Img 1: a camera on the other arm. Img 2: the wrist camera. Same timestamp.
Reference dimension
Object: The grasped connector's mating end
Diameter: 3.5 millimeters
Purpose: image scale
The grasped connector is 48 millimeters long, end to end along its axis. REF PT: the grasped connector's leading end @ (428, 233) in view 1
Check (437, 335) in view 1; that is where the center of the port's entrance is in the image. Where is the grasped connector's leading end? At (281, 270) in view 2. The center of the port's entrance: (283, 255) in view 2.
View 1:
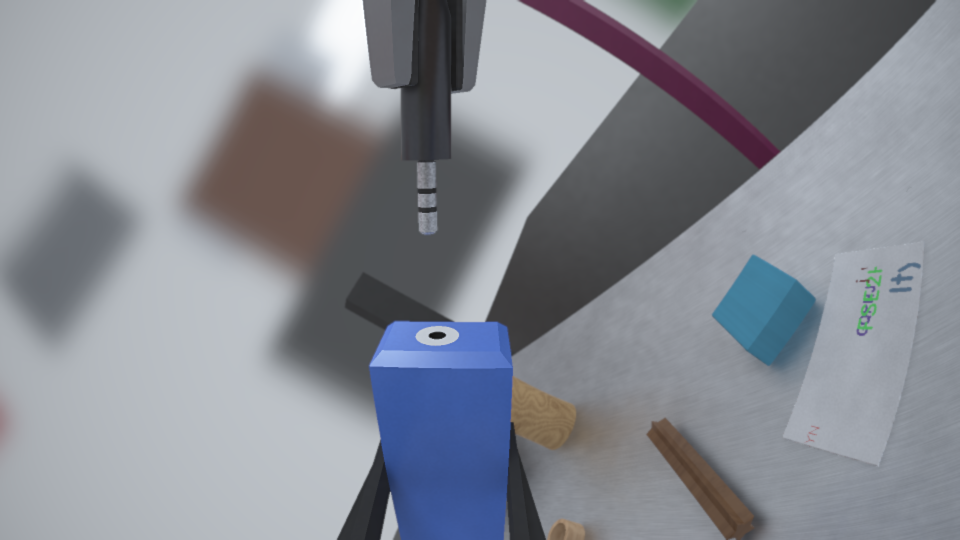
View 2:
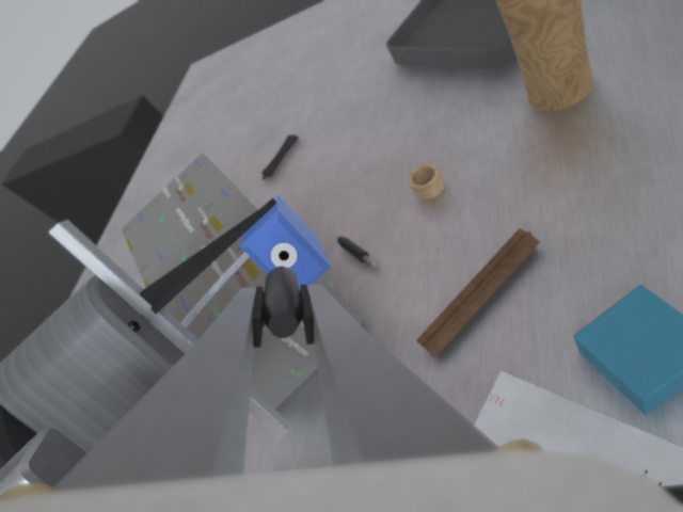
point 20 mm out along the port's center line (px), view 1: (433, 242)
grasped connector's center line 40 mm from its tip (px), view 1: (426, 23)
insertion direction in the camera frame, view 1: [0.00, 0.95, 0.30]
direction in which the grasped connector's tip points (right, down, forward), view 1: [0.00, 0.95, 0.30]
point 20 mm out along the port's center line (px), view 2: (284, 269)
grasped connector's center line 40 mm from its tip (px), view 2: (282, 312)
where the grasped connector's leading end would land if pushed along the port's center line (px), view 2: (280, 255)
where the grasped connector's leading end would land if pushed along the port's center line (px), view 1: (432, 337)
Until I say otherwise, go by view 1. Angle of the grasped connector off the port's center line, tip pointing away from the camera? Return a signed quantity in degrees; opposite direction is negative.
0
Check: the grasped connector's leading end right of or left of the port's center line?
left
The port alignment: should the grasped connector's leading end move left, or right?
right
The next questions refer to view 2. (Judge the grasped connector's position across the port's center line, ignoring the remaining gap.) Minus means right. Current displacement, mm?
1 mm
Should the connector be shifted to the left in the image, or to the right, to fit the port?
It should be shifted to the right.
